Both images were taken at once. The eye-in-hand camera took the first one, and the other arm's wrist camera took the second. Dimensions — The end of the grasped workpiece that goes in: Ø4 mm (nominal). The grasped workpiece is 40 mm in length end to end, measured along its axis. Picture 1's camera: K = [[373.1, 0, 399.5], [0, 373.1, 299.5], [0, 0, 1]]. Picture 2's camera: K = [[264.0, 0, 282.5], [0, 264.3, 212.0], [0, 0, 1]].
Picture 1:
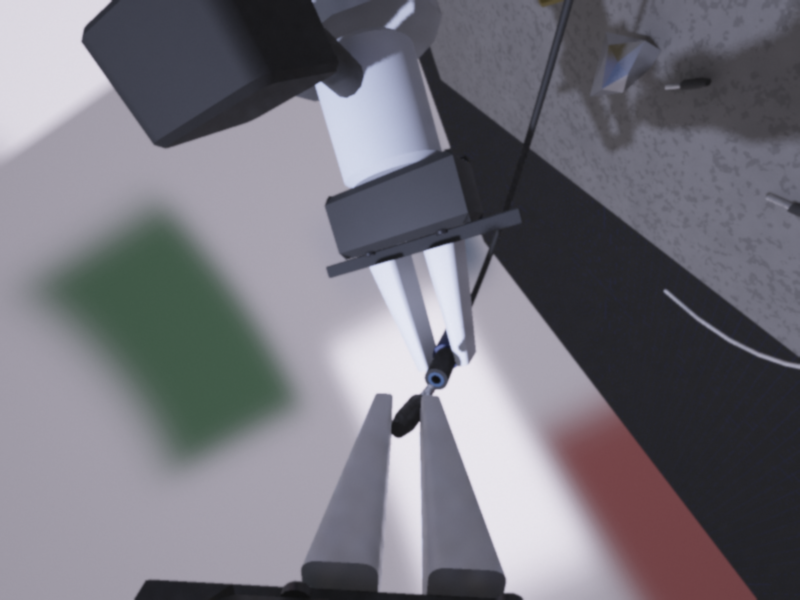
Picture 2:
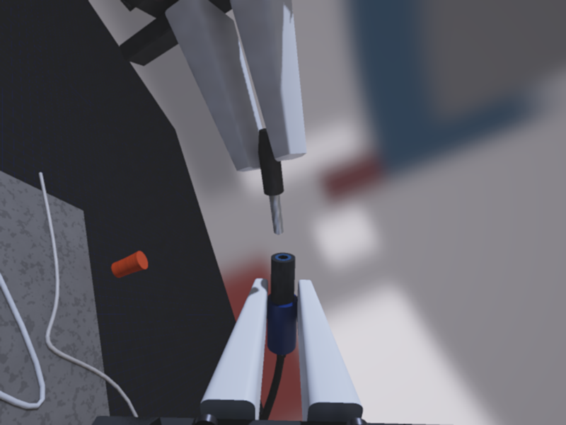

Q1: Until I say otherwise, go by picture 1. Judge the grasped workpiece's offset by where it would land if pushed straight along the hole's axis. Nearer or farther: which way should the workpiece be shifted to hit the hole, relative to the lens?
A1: Farther

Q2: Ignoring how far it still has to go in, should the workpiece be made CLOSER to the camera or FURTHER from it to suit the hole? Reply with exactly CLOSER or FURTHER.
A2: FURTHER

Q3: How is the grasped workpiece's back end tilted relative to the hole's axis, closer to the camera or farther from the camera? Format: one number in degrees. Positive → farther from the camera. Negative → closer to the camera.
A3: -16

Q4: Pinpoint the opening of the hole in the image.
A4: (436, 379)

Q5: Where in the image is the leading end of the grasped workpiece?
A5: (430, 388)

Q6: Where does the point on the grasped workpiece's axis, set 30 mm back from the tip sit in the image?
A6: (408, 417)

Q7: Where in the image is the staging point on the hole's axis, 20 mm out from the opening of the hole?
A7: (422, 408)

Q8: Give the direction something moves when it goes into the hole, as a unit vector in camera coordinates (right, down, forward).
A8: [0.33, -0.35, 0.87]

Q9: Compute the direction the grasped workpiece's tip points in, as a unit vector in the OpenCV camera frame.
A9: [0.31, -0.07, 0.95]

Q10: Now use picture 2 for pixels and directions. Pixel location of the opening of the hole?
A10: (283, 257)

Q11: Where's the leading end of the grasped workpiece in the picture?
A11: (278, 232)

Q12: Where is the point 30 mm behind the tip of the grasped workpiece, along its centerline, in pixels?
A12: (270, 159)

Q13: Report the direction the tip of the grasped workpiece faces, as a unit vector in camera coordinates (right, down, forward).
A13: [0.09, 0.87, 0.49]

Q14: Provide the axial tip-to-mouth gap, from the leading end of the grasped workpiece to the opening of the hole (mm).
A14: 11.7 mm

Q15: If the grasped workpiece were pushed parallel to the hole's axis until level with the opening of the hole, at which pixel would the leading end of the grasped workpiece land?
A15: (278, 260)

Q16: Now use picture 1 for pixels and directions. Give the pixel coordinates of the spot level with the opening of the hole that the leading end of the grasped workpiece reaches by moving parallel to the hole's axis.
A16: (438, 373)

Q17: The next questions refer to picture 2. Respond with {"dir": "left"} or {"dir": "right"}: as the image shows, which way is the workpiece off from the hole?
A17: {"dir": "left"}

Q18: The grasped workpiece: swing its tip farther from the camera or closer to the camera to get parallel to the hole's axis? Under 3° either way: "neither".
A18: closer

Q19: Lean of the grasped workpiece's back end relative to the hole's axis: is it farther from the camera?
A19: no
